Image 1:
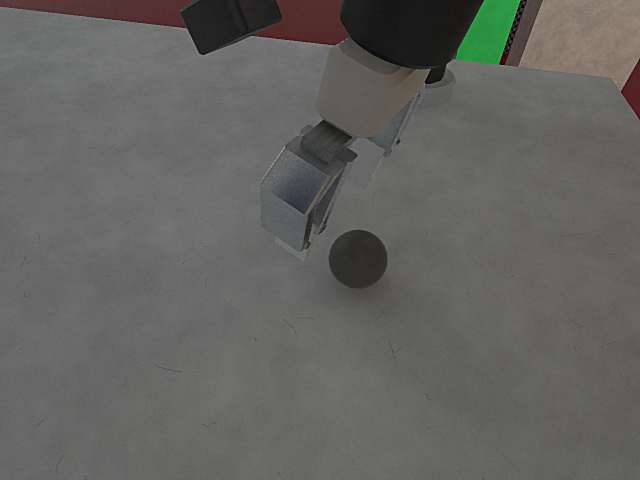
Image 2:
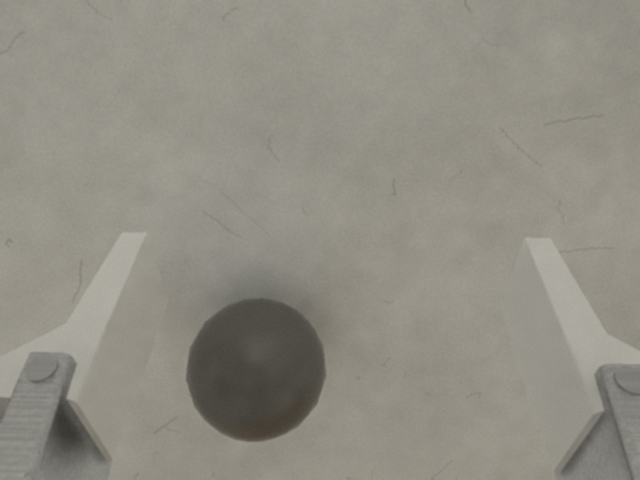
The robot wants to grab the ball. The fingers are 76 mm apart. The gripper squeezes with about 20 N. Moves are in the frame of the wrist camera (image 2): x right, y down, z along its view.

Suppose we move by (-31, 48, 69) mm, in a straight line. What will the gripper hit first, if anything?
The table

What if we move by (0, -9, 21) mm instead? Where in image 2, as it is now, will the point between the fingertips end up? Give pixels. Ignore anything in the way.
(331, 232)

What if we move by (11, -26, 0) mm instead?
(383, 149)
